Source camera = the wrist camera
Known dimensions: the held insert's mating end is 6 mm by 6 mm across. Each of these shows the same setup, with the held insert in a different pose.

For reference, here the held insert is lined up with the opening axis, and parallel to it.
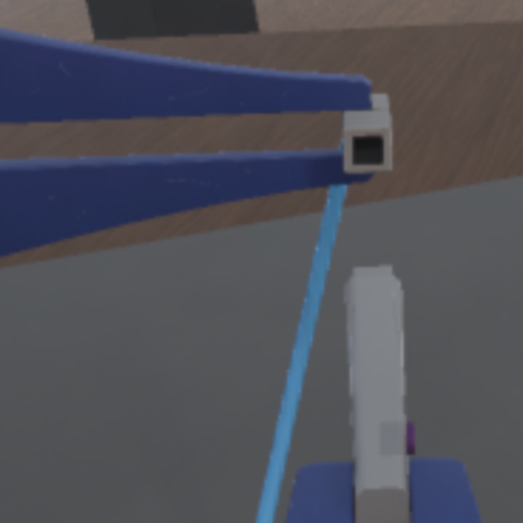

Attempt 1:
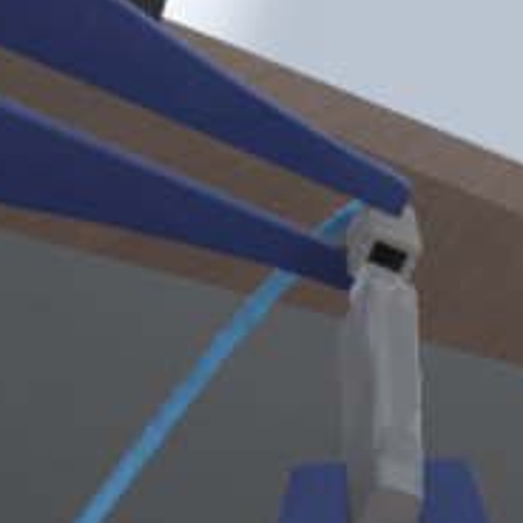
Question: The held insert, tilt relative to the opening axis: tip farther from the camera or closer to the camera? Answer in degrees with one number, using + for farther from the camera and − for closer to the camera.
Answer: -5
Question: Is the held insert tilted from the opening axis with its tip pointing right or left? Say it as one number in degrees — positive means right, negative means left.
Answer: +1
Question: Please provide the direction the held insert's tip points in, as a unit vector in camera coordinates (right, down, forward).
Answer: [-0.01, -0.28, 0.96]

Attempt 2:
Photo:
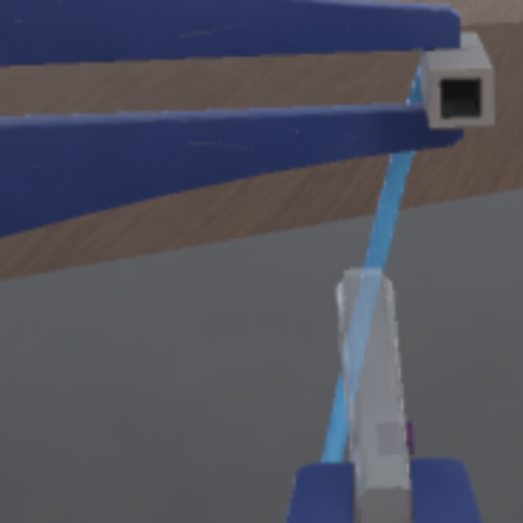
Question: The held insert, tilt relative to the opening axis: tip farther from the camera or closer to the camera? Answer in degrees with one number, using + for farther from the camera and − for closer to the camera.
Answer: -1
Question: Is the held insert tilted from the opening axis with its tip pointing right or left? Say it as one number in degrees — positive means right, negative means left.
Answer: -2
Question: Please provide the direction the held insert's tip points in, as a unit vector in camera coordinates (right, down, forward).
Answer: [-0.05, -0.27, 0.96]

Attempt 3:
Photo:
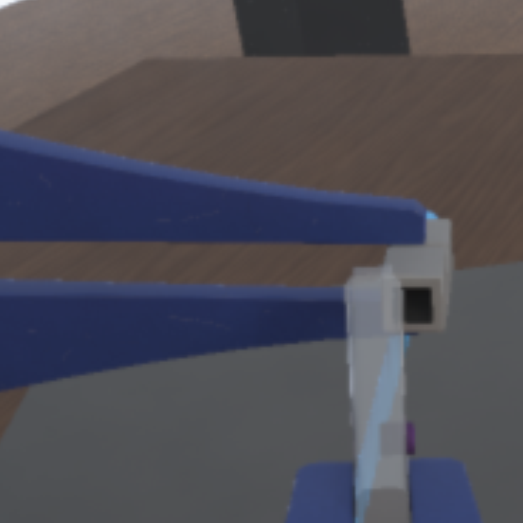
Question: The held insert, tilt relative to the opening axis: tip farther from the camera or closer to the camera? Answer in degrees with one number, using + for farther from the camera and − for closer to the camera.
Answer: +2
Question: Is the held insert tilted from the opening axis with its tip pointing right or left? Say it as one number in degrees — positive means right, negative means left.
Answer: -8
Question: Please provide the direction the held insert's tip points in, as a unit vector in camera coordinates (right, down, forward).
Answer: [-0.01, -0.28, 0.96]

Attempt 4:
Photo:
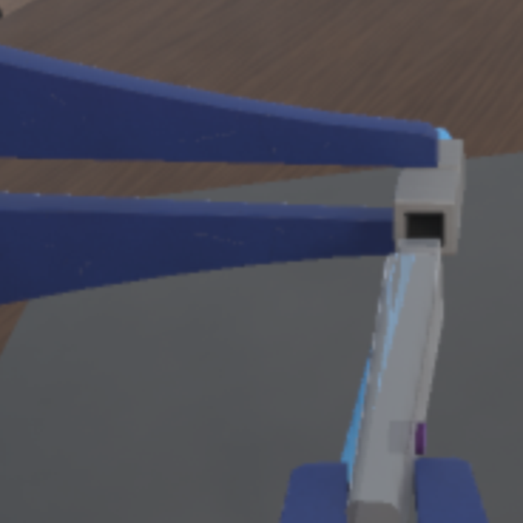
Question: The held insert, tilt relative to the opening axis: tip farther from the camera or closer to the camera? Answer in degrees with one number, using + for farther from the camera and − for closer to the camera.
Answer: 0
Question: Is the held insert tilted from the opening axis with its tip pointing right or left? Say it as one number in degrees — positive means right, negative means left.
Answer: 0
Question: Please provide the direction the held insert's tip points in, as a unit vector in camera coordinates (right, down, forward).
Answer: [0.13, -0.38, 0.91]
